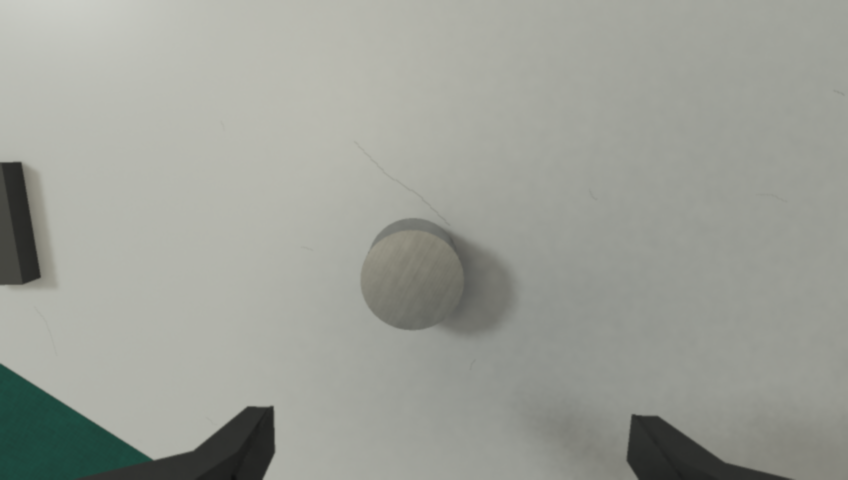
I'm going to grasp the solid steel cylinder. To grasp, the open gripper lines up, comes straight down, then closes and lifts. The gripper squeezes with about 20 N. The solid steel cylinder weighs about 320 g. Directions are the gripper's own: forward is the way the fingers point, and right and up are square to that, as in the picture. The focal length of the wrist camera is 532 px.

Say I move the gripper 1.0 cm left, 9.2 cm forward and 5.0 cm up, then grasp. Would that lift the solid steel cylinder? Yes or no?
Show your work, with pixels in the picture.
Open fingertips: [308, 193] and [531, 199]
Their height above the table: 1.8 cm
Way in: clear.
Between the pads: nothing. They close 0.5 cm to the side of it.
Answer: No
